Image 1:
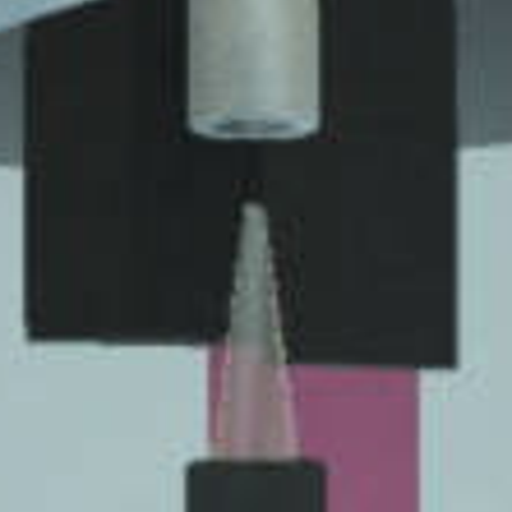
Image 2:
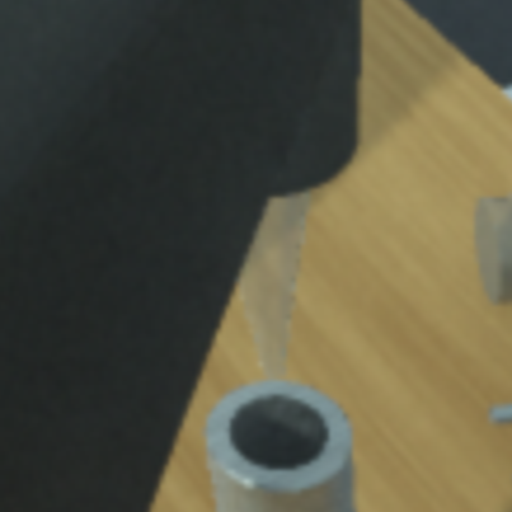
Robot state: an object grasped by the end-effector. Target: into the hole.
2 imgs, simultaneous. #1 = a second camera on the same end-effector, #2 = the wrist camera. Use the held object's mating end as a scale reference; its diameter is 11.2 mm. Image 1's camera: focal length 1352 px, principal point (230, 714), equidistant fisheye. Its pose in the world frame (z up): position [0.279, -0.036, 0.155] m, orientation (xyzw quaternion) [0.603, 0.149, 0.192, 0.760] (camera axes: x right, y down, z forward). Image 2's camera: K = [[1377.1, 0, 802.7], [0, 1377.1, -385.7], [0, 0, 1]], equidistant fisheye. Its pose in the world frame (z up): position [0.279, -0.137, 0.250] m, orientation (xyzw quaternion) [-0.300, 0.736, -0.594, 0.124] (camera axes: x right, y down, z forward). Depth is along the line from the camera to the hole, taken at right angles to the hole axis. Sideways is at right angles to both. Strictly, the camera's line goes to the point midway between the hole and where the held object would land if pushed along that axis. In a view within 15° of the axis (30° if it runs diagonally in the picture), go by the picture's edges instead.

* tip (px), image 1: (254, 205)
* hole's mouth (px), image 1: (253, 127)
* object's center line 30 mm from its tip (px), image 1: (255, 427)
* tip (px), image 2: (273, 372)
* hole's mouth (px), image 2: (278, 432)
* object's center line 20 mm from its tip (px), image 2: (265, 245)
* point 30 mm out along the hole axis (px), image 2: (265, 252)
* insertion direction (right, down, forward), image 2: [-0.17, 0.95, 0.26]
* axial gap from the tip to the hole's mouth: 11 mm
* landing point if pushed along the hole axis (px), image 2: (278, 431)
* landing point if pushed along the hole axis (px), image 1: (253, 127)
